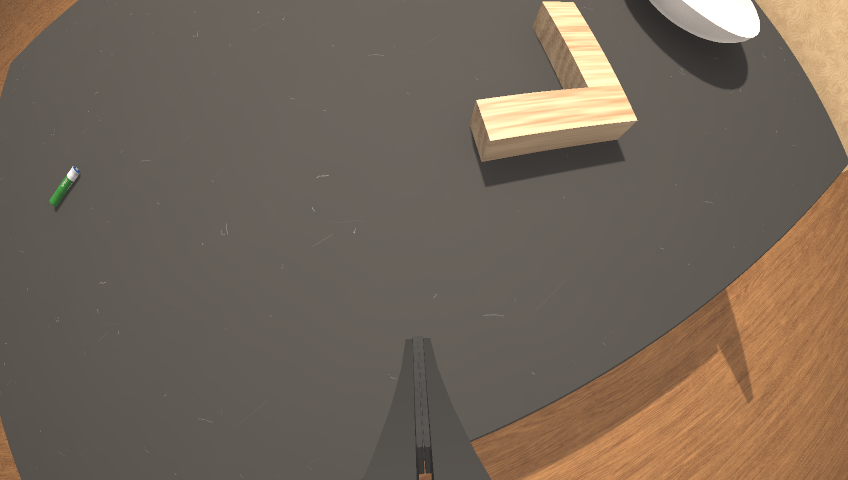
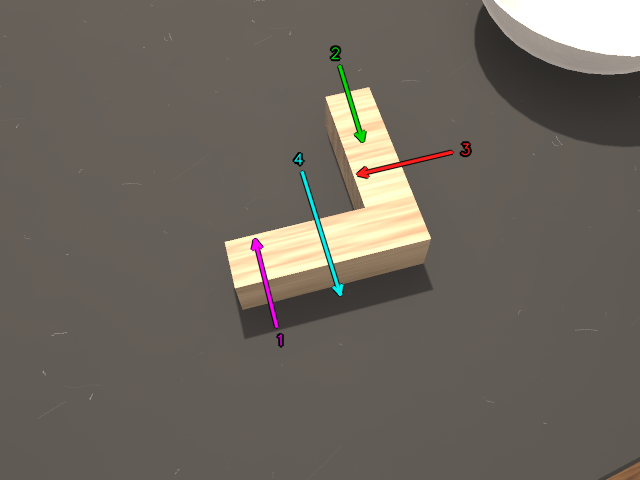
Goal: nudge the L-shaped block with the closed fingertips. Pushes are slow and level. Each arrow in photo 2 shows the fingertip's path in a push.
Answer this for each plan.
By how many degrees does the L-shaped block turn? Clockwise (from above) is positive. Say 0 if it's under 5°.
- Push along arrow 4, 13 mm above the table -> -27
